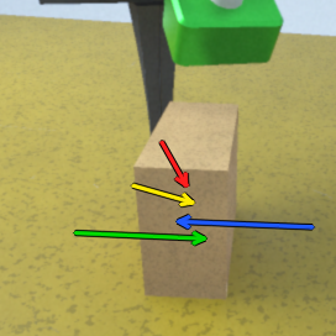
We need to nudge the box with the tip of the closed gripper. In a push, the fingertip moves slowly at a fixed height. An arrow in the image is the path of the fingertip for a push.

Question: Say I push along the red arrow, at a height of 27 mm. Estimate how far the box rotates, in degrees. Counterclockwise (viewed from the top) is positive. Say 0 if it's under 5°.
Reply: 0
